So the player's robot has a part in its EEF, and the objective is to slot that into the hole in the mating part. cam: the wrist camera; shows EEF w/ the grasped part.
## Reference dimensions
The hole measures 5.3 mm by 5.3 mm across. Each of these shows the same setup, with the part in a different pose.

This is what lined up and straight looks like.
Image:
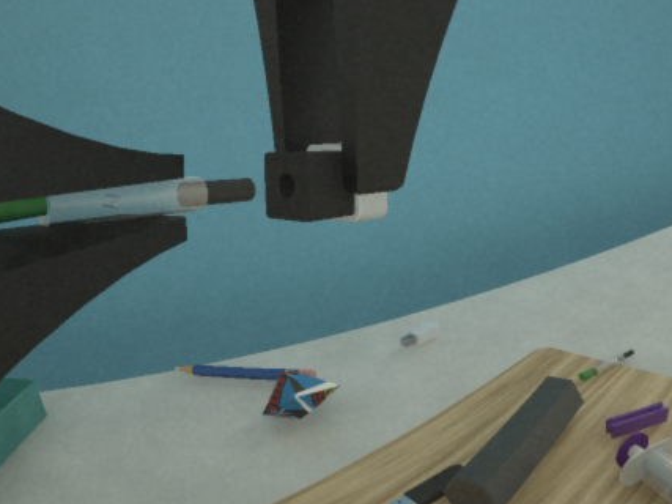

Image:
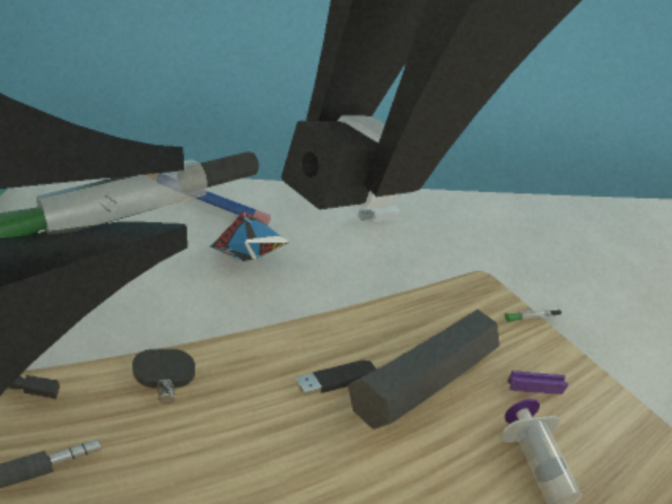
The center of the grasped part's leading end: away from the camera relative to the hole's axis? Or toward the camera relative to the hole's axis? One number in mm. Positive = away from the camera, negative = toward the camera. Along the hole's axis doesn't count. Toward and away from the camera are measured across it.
1.8
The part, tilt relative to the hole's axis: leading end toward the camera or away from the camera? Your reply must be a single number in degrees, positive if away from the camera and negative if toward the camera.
-7
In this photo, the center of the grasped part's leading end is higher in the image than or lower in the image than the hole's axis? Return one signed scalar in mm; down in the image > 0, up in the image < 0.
-1.0
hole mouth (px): (309, 164)
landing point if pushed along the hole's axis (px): (303, 160)
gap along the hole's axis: 13.7 mm

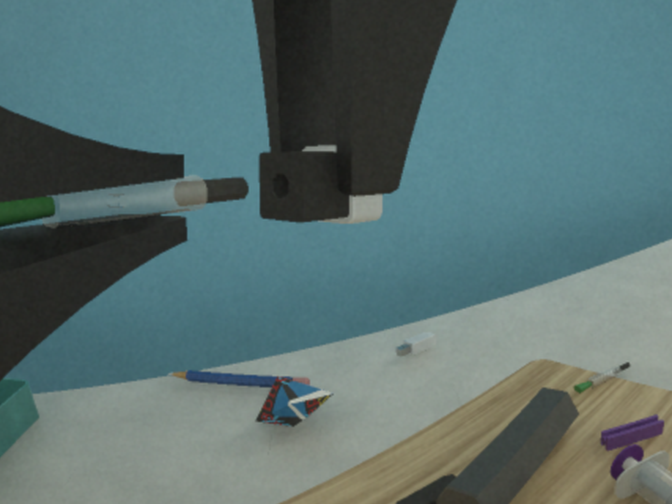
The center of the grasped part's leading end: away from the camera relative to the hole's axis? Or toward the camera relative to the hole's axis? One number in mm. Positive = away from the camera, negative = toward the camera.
2.2
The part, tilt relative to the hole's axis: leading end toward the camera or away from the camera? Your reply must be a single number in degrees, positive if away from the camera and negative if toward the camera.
7
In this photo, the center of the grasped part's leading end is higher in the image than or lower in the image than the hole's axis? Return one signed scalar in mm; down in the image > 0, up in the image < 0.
-0.1
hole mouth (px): (280, 186)
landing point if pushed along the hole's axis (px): (273, 186)
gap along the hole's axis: 8.8 mm

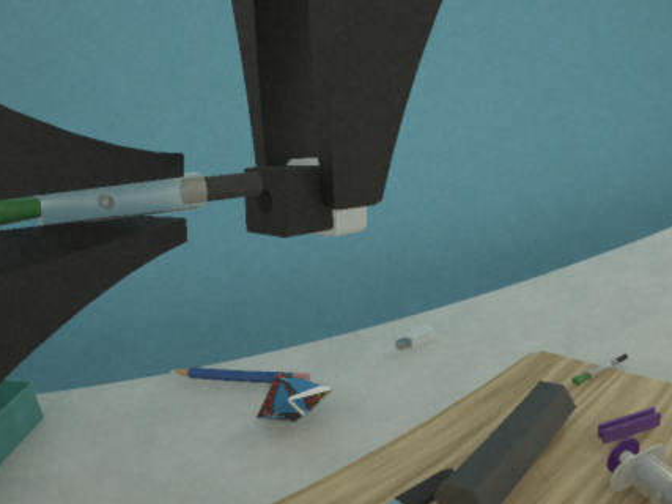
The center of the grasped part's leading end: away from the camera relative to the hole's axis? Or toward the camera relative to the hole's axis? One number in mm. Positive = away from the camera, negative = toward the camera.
-8.4
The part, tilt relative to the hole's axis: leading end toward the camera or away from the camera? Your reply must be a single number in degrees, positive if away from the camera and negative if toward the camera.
-10
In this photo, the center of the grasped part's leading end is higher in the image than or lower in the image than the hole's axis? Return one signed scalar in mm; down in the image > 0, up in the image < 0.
-4.0
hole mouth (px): (264, 201)
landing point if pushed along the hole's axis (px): (287, 180)
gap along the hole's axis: 7.8 mm

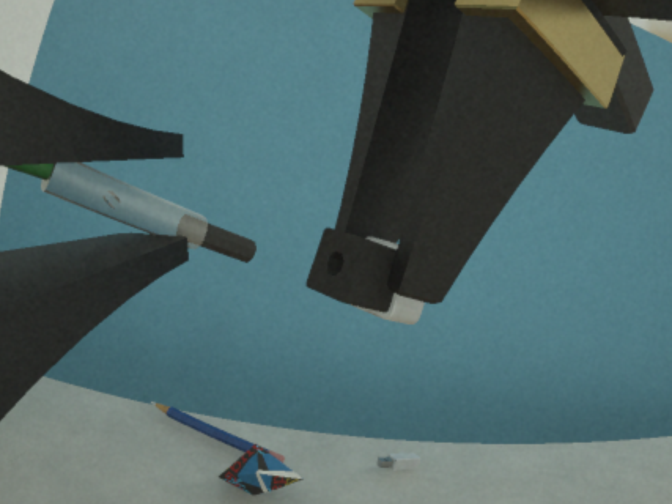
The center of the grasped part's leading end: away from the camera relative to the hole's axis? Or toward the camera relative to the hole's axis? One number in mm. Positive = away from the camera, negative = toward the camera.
1.2
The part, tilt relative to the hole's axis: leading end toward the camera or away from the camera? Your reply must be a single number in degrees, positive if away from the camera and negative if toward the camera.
-1
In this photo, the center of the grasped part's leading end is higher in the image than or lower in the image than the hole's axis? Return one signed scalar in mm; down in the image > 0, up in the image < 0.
3.0
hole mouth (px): (334, 263)
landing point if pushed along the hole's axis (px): (327, 275)
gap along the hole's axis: 21.5 mm
